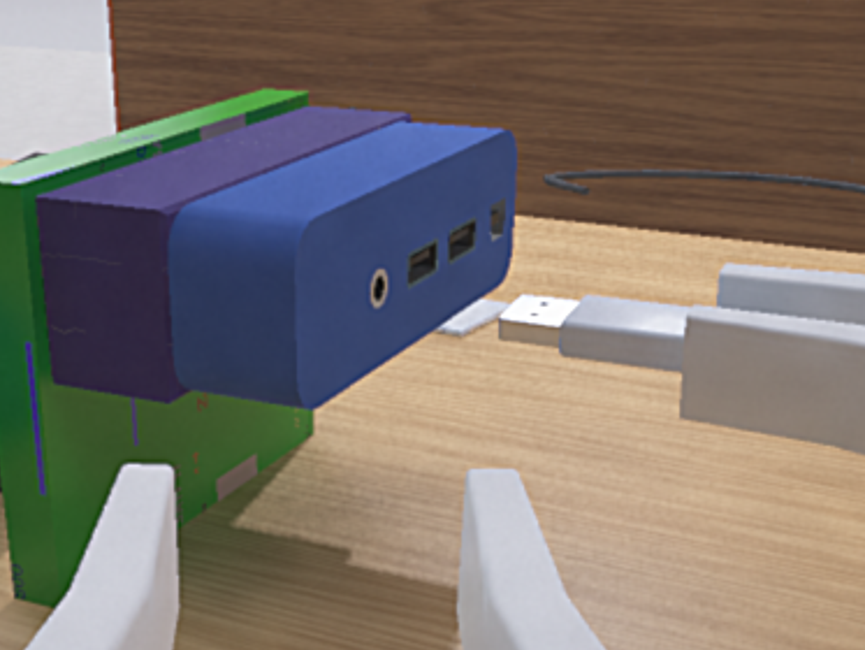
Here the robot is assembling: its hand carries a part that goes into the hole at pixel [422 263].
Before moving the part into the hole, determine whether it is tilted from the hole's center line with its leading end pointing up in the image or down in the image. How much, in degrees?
0 degrees
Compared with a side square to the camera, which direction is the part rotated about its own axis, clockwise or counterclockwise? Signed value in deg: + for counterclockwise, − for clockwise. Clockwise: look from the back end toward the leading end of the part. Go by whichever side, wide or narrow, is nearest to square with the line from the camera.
24
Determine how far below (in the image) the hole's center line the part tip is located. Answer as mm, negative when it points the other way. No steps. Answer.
8
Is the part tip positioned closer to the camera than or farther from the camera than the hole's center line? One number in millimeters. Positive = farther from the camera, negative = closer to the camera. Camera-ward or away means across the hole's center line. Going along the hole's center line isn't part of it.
3
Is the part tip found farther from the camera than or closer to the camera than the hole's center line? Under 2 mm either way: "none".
farther
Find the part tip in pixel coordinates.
[510, 317]
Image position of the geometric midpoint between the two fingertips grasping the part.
[703, 339]
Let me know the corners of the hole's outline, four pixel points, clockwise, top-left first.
[408, 257], [436, 241], [436, 268], [408, 285]
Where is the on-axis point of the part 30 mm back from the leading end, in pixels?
[670, 337]
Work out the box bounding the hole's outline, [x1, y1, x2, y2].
[408, 241, 436, 285]
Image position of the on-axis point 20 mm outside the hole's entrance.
[523, 274]
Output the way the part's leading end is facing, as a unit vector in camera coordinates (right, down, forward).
[-0.88, -0.19, 0.43]
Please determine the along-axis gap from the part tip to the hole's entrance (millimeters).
18 mm
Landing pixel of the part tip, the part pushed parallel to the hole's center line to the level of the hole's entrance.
[422, 306]
